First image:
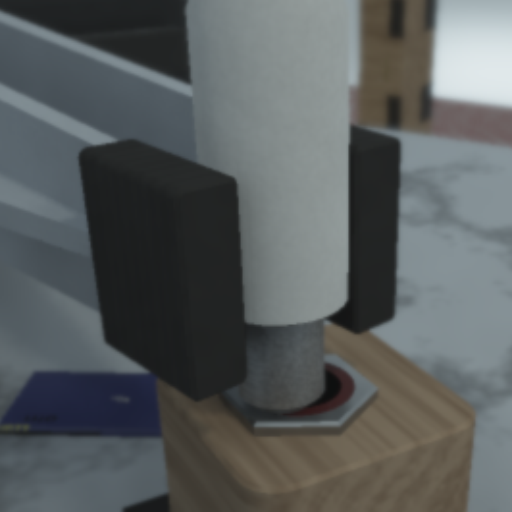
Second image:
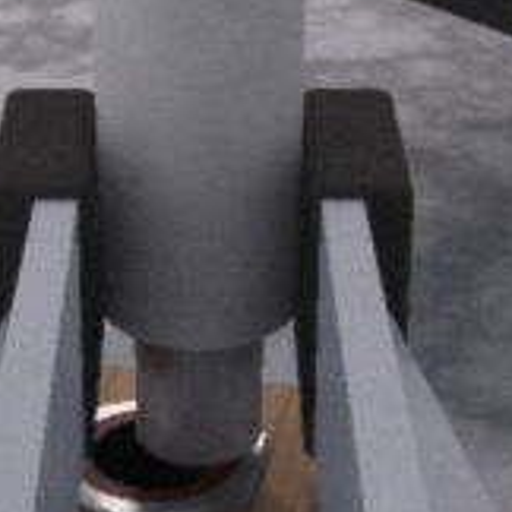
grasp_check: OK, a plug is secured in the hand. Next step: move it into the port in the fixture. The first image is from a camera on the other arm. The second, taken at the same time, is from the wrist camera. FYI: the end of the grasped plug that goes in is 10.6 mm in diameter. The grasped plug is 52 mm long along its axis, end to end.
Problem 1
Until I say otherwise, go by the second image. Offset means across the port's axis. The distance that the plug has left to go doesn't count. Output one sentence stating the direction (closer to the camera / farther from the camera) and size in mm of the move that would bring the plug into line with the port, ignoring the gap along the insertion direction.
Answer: Move it 1 mm closer to the camera.
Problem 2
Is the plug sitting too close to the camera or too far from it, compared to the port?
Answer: Too far
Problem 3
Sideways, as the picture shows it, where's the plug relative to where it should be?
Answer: Too far right
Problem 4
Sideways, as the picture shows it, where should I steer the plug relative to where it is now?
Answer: Further left
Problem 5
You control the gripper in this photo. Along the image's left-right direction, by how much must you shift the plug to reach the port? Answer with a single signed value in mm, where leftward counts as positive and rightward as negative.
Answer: +4 mm
